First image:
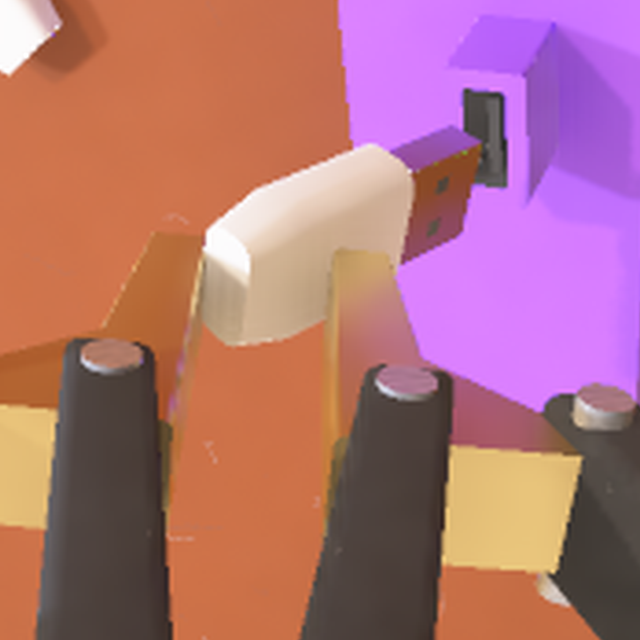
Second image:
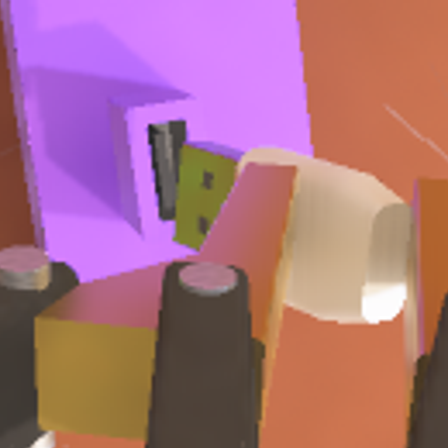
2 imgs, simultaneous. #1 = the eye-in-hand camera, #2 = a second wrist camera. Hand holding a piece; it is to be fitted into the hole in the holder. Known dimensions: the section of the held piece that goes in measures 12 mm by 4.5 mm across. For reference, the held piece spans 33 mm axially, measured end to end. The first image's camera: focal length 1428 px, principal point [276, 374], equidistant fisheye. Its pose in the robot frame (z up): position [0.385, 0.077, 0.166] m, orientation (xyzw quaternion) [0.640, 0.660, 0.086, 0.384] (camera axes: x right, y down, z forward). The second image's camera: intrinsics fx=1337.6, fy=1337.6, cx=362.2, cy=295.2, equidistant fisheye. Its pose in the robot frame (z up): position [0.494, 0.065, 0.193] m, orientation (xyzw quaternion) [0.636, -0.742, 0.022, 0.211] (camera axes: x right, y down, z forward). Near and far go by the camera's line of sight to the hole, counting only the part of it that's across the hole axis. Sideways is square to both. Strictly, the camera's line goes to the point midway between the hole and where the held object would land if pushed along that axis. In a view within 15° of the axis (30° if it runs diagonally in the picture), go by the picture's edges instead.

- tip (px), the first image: [457, 180]
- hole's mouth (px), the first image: [485, 139]
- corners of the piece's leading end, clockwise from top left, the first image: [452, 122], [484, 142], [462, 236], [432, 216]
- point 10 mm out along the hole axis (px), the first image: [458, 184]
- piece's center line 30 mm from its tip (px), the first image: [248, 276]
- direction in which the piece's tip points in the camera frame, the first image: [0.73, -0.38, 0.57]
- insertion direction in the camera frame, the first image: [0.40, -0.60, 0.69]
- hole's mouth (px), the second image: [172, 170]
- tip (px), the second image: [191, 191]
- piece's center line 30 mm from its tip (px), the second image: [367, 255]
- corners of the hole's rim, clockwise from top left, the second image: [146, 124], [185, 118], [198, 215], [159, 222]
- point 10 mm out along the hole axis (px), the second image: [190, 183]
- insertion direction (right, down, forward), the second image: [-0.34, -0.24, 0.91]
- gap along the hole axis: 10.6 mm
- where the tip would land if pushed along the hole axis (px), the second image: [172, 177]
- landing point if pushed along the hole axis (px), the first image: [485, 133]

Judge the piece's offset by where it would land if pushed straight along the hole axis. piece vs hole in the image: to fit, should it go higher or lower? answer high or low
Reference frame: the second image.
high

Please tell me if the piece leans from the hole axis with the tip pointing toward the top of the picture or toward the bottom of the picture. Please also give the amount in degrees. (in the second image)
up, 5°

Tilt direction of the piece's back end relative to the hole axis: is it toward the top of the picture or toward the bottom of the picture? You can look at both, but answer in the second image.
down

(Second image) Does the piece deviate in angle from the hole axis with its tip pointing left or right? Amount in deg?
left, 23°

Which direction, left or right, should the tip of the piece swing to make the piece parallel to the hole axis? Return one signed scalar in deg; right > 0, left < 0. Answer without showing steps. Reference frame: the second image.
23

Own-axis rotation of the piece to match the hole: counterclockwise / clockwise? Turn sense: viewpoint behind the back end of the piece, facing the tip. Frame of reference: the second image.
counterclockwise

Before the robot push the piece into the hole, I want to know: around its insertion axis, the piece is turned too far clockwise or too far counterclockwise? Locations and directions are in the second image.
Too far clockwise

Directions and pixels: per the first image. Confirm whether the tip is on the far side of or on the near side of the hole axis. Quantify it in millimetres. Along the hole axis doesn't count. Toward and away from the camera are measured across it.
near side, 0.8 mm
